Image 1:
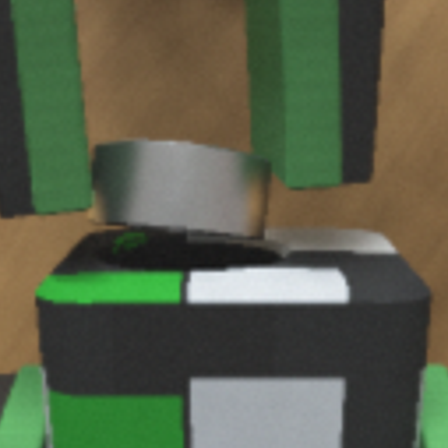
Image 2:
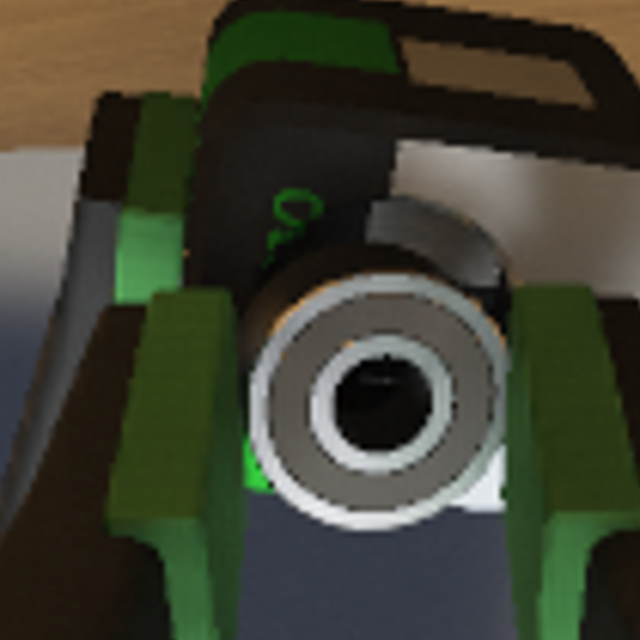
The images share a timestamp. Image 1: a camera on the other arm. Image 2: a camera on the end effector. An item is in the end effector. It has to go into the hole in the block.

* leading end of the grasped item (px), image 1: [175, 230]
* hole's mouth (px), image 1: [193, 250]
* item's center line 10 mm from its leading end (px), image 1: [183, 155]
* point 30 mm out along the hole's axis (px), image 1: [191, 27]
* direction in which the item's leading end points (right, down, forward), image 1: [-0.11, 0.97, 0.21]
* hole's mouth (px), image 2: [384, 327]
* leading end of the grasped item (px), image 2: [358, 366]
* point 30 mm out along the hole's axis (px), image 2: [416, 518]
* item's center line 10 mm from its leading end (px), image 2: [382, 404]
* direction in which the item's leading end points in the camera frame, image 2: [-0.24, -0.32, 0.92]
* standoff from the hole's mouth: 3 mm
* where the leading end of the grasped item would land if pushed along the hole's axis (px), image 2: [355, 348]
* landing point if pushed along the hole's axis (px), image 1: [175, 254]
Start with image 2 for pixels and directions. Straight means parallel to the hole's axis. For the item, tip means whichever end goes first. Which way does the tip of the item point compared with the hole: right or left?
Left
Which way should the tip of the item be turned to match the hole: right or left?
Right
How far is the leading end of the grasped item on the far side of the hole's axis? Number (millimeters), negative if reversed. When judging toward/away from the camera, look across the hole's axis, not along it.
2
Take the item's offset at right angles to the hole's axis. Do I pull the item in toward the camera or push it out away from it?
Pull it in toward the camera, 2 mm.
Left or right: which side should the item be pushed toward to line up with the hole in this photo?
right
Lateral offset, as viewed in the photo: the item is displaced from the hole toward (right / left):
Left
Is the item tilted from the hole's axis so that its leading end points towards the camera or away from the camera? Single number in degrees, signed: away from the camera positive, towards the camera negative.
10
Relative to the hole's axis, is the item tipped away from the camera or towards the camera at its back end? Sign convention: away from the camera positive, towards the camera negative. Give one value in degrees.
-10
